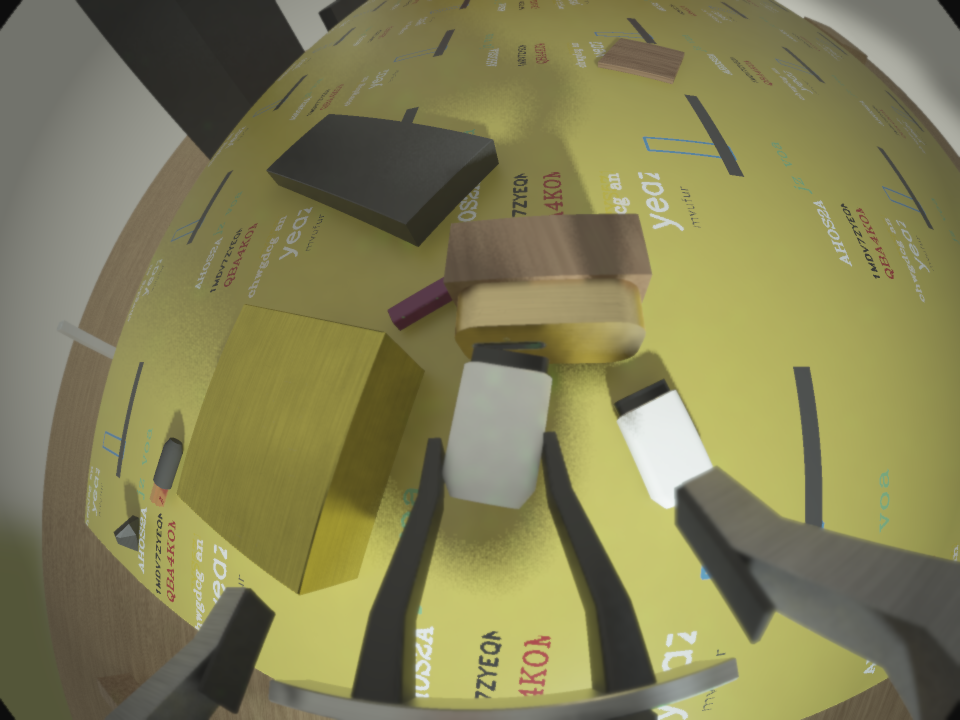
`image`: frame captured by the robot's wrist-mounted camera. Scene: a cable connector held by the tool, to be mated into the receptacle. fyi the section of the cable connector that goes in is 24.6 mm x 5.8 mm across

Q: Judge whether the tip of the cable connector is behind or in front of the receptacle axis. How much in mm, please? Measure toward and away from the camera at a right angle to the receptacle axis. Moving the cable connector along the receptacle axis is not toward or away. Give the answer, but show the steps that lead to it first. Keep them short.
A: Tip at (511, 354), receptacle at (508, 345)
Gap along the axis ≈ 5.9 mm
Pushed straight in, it lands at (511, 337)
Its miss has a component of 8.7 px toward the viewer
Scale that way ≈ 1.21 px/mm
Offset = 8.7 / 1.21 = 7.2 mm
Answer: in front, 7.2 mm

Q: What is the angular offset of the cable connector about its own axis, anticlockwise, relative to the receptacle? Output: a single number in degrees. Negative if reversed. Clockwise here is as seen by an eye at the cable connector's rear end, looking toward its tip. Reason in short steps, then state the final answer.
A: Across its tip, its midline runs from (473, 348) to (549, 360)
Matched to the receptacle, that would run from (474, 350) to (549, 358)
So it's rolled about 10° clockwise
Answer: -10

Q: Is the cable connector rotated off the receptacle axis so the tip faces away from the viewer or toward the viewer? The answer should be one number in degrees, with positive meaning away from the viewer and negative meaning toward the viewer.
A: -1

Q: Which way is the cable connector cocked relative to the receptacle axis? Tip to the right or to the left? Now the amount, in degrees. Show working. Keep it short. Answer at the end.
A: Tip at (511, 354)
30 mm back along its center line: (494, 447)
If it were straight, that would be at (508, 448)
The difference has a component of 13.2 px to the left
At about 3.36 px/mm, that's 13.2 / 3.36 = 3.9 mm
Its rear end leans asin(3.9 / 30) = 7° that way, so its tip points to the right
Answer: right, 7°

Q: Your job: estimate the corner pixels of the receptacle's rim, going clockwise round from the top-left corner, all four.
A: (471, 343), (544, 341), (544, 348), (475, 350)

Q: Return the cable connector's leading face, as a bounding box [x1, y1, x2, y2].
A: [473, 344, 550, 363]

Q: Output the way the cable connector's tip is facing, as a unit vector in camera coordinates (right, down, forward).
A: [0.18, -0.93, 0.31]

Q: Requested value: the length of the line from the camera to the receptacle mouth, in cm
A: 12.5 cm
